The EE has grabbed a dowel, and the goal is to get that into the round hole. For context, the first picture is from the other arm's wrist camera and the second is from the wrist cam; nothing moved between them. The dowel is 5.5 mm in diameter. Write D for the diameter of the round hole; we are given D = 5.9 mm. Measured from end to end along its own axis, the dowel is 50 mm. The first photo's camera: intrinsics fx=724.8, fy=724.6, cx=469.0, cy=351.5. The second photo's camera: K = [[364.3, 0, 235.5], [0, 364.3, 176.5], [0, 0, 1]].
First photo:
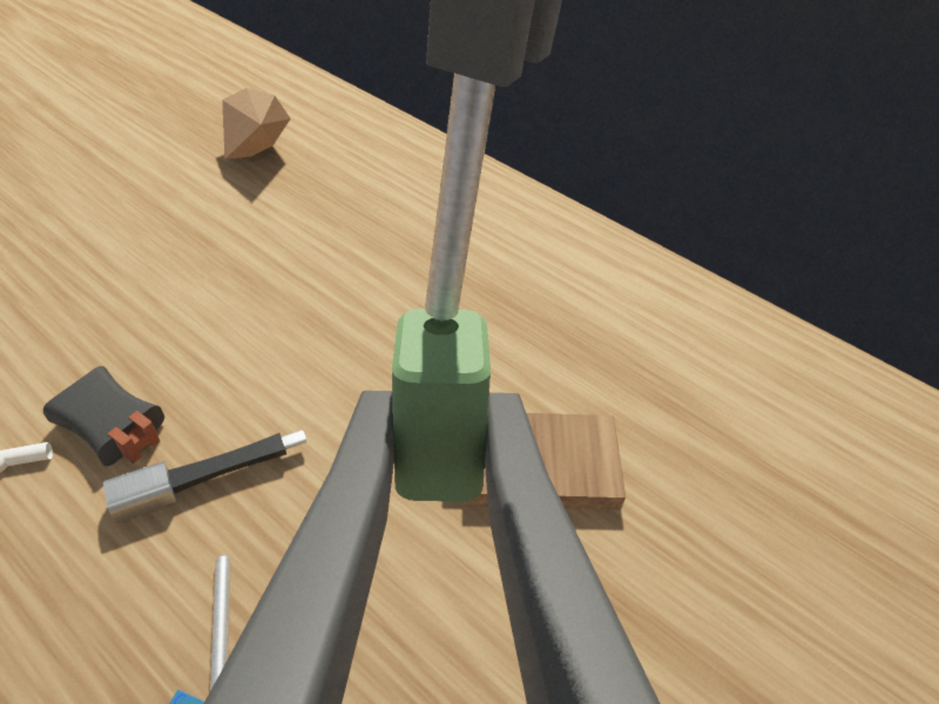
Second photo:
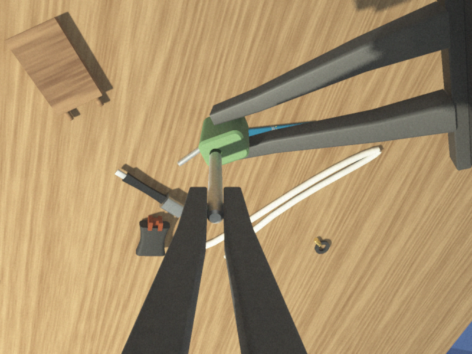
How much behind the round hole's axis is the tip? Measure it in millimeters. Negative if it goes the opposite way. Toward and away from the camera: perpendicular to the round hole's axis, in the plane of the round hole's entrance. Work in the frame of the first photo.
0.1
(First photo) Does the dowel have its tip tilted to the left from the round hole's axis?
Yes
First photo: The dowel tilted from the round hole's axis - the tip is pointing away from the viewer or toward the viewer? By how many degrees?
6° away
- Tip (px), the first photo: [440, 313]
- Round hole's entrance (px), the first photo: [441, 325]
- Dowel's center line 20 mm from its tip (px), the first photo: [456, 203]
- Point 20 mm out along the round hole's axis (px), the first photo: [443, 210]
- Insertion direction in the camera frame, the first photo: [-0.04, 0.84, 0.54]
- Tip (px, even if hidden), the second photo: [215, 156]
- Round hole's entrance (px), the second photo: [215, 153]
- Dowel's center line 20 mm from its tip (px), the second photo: [215, 176]
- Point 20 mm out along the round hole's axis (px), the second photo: [213, 179]
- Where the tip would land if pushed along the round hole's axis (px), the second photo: [215, 154]
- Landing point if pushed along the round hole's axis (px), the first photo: [440, 325]
